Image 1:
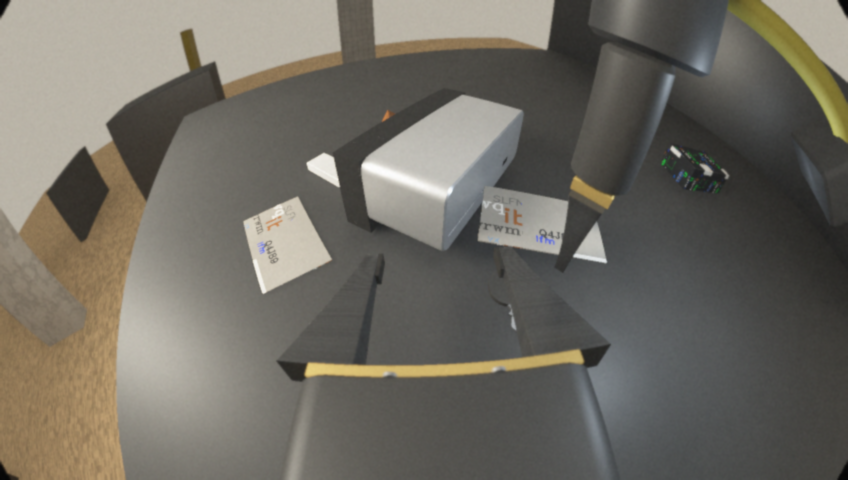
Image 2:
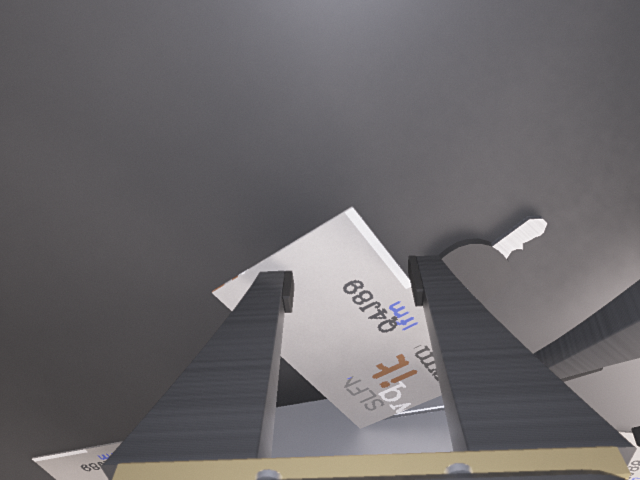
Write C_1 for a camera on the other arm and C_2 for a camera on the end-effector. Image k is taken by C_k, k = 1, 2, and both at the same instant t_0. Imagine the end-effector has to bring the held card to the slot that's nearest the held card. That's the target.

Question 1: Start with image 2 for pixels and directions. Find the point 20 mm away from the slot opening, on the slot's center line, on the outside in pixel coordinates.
(418, 378)
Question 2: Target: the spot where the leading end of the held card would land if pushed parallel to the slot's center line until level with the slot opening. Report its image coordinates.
(423, 417)
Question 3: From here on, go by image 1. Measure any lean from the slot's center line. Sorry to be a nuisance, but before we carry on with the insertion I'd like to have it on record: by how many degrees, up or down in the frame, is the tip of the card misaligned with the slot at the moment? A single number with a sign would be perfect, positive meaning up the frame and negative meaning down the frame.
-12°
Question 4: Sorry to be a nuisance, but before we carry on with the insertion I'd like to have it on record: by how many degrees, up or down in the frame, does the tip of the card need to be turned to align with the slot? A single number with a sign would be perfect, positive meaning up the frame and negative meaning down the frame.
+12°
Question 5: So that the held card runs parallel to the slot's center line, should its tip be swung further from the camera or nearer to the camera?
further
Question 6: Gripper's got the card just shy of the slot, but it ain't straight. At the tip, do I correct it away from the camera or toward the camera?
Away
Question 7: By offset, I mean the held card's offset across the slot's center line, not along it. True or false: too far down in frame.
False
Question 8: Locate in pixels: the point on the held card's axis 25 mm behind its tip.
(518, 217)
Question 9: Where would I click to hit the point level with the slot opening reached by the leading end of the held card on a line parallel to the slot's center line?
(469, 205)
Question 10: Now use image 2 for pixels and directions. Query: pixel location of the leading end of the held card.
(419, 403)
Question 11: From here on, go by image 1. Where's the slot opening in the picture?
(467, 210)
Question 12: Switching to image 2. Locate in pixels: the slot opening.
(427, 410)
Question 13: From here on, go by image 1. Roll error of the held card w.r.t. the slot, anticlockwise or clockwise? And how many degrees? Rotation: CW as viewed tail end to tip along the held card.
1° anticlockwise
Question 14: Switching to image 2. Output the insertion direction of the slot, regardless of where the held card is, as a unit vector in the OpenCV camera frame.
[0.28, 0.79, 0.54]
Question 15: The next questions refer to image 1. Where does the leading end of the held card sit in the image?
(481, 210)
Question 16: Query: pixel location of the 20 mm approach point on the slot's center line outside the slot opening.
(494, 221)
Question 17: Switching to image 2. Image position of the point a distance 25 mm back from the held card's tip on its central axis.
(385, 366)
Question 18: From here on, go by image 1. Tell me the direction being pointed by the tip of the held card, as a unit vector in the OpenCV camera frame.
[-0.98, -0.17, 0.13]
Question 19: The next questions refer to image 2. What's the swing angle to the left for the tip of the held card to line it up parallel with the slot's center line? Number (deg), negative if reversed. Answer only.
19
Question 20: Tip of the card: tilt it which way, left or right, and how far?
19° to the left
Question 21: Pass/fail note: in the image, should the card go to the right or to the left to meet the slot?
To the right
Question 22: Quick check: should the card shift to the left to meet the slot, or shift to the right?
It should shift to the right.
